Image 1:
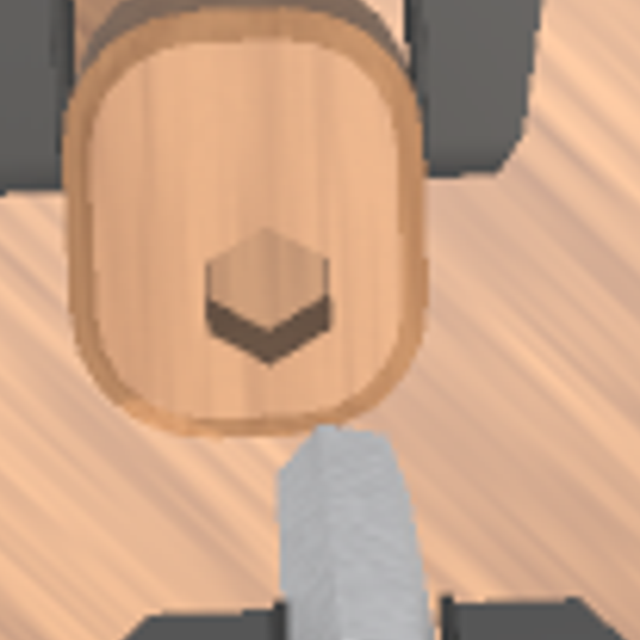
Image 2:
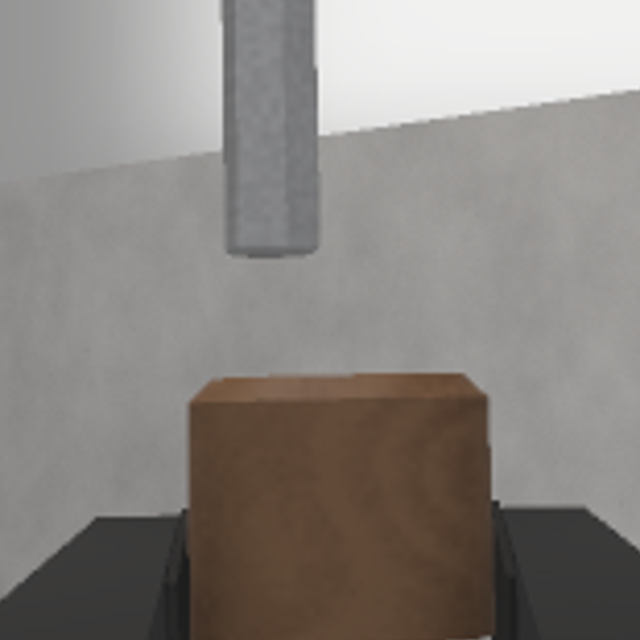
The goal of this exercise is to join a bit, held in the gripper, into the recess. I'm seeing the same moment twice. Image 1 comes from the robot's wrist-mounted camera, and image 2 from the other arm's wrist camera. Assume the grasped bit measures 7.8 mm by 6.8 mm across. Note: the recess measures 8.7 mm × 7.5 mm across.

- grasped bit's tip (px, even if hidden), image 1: (342, 482)
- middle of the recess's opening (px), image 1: (268, 296)
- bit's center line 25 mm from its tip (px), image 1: (358, 618)
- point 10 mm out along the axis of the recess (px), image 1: (269, 334)
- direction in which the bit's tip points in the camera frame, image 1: [-0.05, -0.14, 0.99]
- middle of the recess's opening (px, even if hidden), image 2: (322, 380)
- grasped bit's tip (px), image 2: (272, 254)
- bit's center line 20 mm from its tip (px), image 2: (268, 10)
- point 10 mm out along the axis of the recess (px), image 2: (320, 249)
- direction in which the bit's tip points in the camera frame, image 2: [0.02, 0.99, -0.12]
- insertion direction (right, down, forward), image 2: [0.02, 0.99, -0.12]
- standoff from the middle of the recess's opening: 10.3 mm
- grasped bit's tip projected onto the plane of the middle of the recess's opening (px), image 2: (274, 383)
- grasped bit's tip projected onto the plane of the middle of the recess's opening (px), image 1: (337, 436)
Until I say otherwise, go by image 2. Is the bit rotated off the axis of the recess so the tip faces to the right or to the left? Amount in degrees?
0°
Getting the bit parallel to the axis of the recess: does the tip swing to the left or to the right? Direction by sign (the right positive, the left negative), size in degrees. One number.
0
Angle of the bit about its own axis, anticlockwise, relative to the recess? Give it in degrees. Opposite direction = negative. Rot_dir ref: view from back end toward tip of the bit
18
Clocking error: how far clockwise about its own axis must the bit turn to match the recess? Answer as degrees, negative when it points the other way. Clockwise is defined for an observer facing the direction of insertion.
18
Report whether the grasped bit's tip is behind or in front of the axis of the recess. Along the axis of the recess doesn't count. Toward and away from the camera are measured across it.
behind
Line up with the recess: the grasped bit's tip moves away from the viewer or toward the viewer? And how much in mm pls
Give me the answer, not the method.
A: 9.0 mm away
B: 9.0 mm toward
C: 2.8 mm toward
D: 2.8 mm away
B
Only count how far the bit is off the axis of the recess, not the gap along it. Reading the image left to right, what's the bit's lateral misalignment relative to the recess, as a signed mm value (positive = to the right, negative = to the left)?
-3.7 mm
